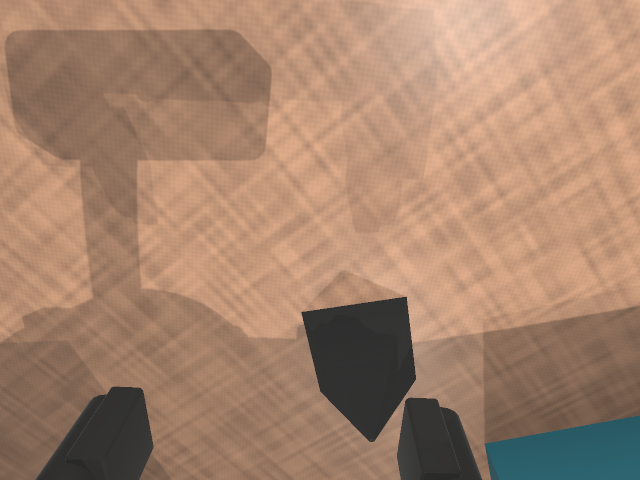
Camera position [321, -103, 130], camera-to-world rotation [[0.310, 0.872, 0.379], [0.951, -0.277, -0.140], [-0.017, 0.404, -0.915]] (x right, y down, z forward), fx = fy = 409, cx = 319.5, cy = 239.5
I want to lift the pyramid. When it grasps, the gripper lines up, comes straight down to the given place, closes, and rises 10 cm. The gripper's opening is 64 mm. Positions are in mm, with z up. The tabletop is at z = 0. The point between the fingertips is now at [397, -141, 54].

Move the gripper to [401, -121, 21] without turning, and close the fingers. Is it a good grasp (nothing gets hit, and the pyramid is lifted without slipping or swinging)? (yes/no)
no

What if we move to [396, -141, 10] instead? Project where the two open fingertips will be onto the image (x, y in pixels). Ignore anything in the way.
[196, 315] and [379, 322]

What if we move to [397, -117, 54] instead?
[235, 397] and [495, 407]
